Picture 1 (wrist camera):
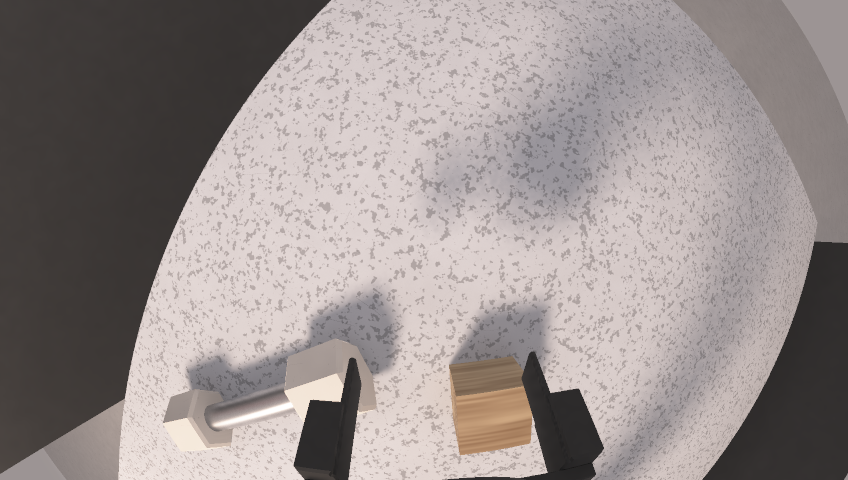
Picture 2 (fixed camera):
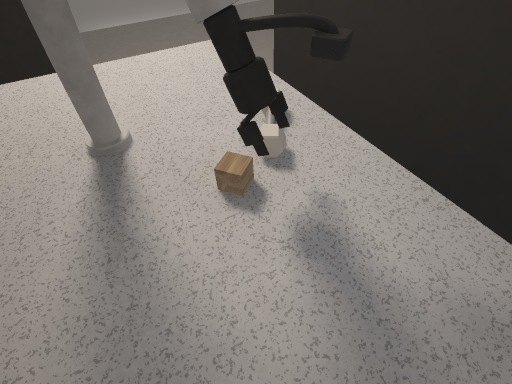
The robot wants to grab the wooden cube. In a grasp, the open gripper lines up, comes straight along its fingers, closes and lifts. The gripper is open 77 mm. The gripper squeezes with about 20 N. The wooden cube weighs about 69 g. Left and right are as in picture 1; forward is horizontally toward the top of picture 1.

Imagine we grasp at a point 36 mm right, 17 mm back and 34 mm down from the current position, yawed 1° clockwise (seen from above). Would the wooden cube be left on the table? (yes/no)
yes
